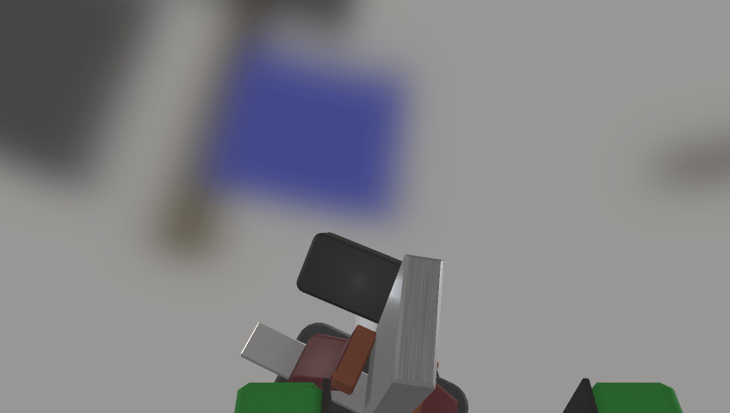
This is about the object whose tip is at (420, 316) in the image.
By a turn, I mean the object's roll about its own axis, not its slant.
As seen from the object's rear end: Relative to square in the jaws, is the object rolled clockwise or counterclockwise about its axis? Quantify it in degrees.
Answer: 17 degrees clockwise
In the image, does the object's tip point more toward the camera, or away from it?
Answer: toward
